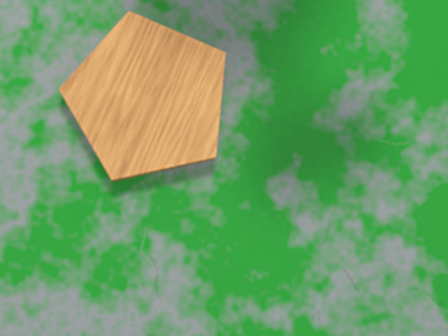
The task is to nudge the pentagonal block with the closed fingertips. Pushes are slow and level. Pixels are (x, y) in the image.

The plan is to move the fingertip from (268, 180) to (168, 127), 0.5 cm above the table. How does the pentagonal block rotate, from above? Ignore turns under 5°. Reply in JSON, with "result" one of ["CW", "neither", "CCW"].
{"result": "CW"}
